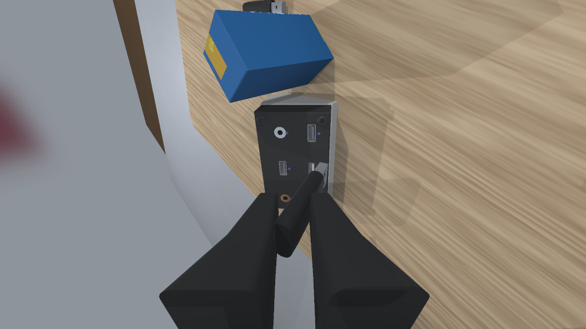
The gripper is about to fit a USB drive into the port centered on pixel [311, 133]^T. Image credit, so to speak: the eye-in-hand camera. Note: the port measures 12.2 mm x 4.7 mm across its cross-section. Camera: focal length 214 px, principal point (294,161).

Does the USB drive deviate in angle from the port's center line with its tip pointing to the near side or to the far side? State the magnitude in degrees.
0 deg
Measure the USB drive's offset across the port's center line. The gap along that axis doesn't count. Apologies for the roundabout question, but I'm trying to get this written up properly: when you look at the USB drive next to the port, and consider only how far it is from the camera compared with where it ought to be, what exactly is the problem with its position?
It's too far from the camera
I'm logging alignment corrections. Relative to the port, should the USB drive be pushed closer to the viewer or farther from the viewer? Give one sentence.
It should be pushed closer to the viewer.
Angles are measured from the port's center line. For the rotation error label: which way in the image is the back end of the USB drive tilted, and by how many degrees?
Left, 14°
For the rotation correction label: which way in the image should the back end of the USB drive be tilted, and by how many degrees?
Right, 14°
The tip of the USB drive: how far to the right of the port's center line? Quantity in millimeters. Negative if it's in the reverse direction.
+10
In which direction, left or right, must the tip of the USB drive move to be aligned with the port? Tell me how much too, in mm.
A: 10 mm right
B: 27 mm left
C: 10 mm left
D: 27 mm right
C
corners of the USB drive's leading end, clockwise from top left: (319,161), (328,163), (326,183), (318,181)
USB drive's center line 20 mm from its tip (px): (310,194)
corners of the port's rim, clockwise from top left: (308,125), (315,125), (314,141), (308,141)
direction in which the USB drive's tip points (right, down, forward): [0.39, -0.43, 0.81]
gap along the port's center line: 47 mm
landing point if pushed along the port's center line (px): (326,137)
